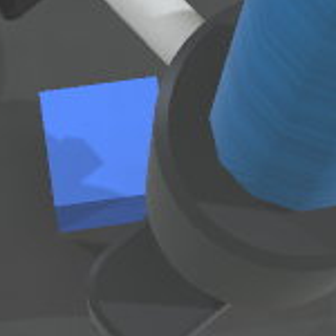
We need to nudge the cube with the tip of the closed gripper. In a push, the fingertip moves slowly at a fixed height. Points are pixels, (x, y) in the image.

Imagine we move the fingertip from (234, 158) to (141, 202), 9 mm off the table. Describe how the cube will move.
It slides, and turns clockwise by about 45° (seen from above).
